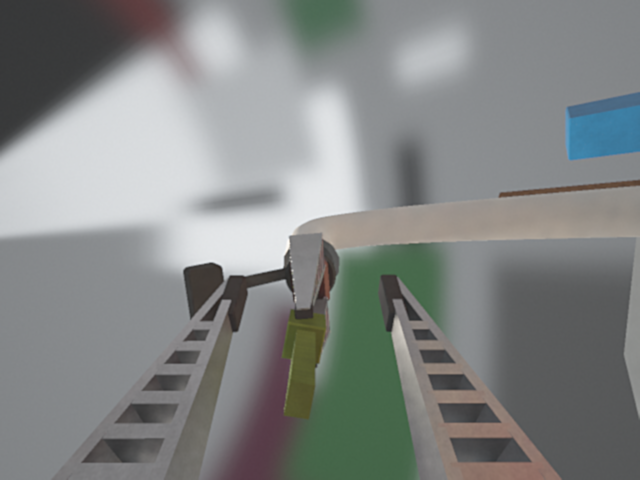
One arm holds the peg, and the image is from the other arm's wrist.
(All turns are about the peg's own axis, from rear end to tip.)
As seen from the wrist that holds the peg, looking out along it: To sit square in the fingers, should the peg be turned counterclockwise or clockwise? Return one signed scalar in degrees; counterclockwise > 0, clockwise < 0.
-15
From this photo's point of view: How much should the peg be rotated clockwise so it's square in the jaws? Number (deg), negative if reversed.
-15
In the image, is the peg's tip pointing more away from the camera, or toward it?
Toward
